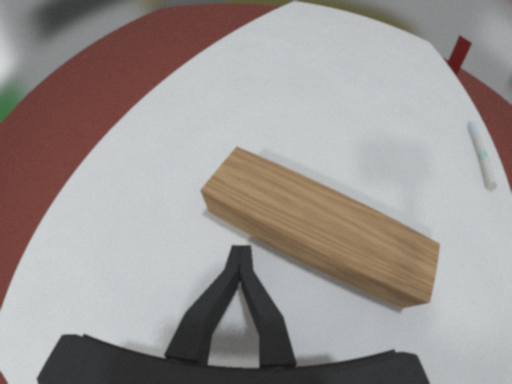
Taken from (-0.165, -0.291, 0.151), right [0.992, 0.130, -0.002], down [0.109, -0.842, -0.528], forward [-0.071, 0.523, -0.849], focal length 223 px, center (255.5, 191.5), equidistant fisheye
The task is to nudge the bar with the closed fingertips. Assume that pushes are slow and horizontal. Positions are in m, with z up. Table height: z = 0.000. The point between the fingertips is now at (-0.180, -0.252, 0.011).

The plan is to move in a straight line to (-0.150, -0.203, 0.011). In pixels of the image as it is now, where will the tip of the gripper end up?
(292, 195)

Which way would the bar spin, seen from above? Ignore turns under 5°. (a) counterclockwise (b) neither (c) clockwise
c
